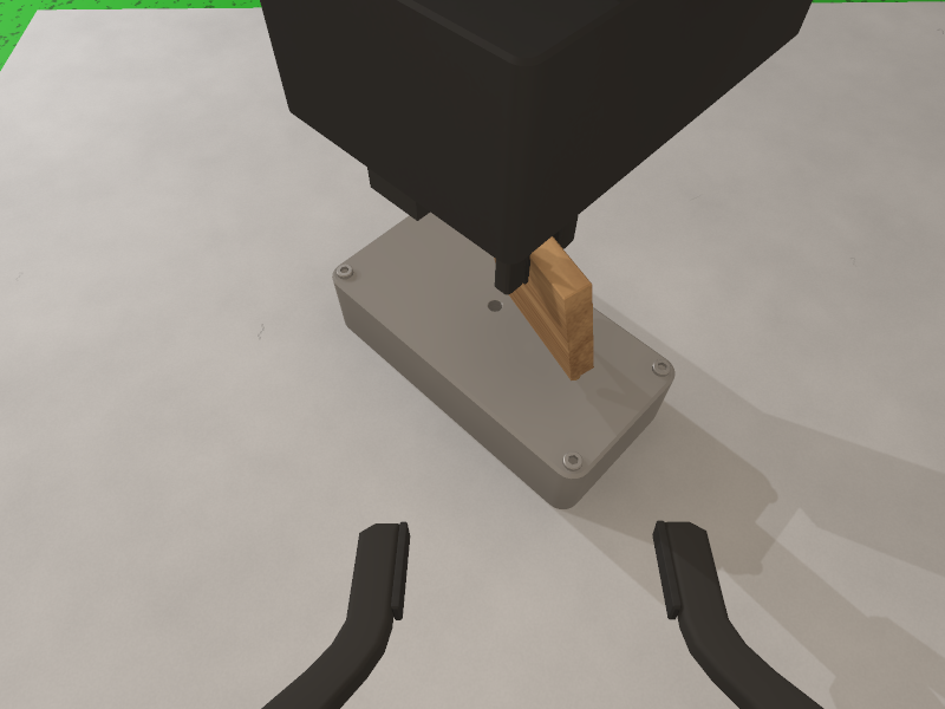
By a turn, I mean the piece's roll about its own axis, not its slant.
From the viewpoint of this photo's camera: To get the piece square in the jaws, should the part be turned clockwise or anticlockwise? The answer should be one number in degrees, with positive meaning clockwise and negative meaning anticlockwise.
-18
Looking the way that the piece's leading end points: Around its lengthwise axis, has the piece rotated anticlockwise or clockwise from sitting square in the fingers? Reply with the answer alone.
Clockwise
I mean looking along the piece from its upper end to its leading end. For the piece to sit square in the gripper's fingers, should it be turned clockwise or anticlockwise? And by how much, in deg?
18 degrees anticlockwise
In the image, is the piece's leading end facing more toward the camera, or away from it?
Away
